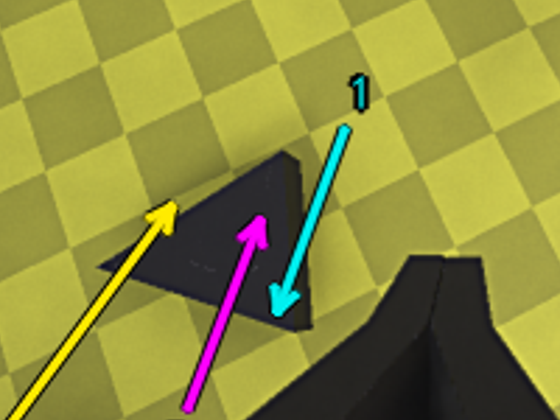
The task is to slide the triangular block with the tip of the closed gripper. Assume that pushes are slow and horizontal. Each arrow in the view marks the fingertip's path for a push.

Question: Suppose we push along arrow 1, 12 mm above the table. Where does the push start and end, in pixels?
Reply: From (344, 129) to (277, 312)

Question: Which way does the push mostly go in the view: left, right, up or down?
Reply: down

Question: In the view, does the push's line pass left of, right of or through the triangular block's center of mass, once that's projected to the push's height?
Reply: Right of it

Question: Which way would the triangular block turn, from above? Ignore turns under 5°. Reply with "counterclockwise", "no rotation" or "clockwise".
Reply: clockwise
